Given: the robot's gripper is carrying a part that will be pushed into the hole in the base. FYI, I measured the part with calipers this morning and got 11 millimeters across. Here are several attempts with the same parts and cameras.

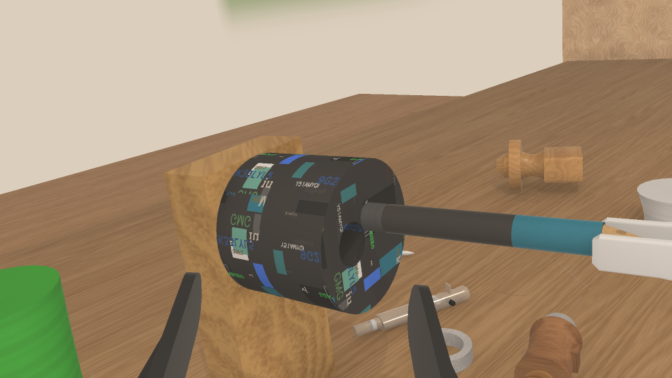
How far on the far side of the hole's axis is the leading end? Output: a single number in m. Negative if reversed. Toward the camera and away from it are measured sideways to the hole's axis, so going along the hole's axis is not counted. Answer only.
-0.0049
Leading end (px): (365, 216)
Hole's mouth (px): (352, 244)
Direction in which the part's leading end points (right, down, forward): [-0.84, -0.06, 0.54]

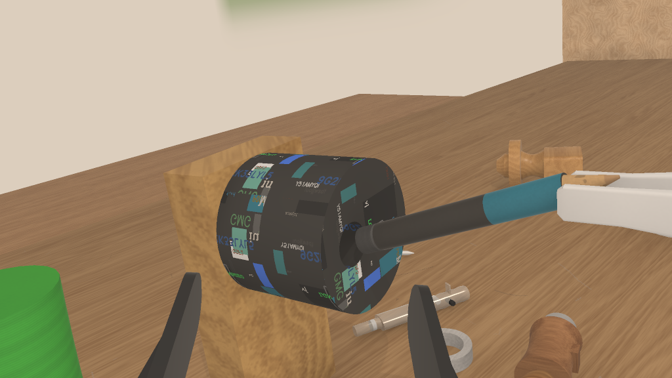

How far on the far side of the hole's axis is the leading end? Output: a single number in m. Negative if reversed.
0.0040
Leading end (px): (362, 241)
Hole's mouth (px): (352, 244)
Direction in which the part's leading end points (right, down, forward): [-0.73, 0.25, 0.64]

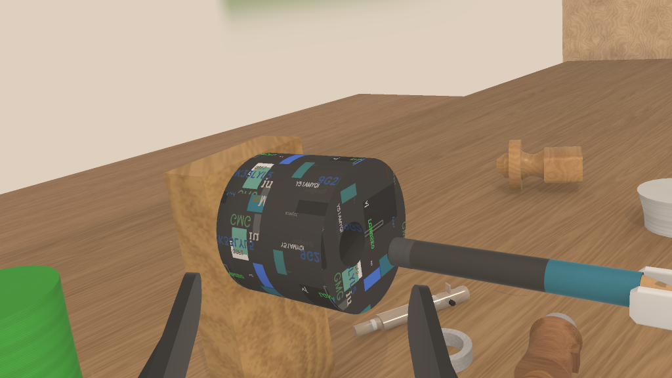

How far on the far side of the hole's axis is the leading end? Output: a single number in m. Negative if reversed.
0.0000
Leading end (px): (393, 251)
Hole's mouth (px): (352, 244)
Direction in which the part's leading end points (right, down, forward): [-0.81, -0.08, 0.58]

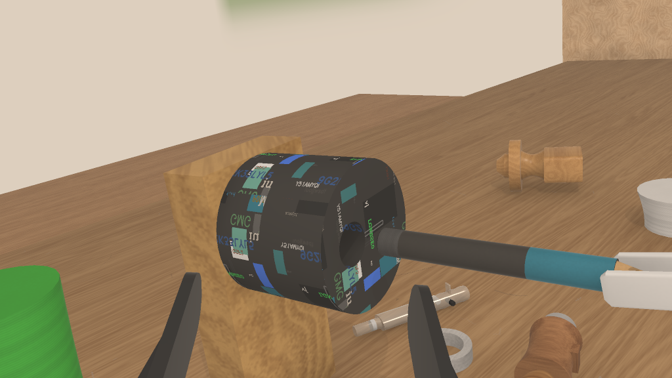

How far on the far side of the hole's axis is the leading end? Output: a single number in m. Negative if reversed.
0.0042
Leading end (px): (382, 241)
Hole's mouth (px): (352, 244)
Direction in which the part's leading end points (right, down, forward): [-0.81, -0.08, 0.58]
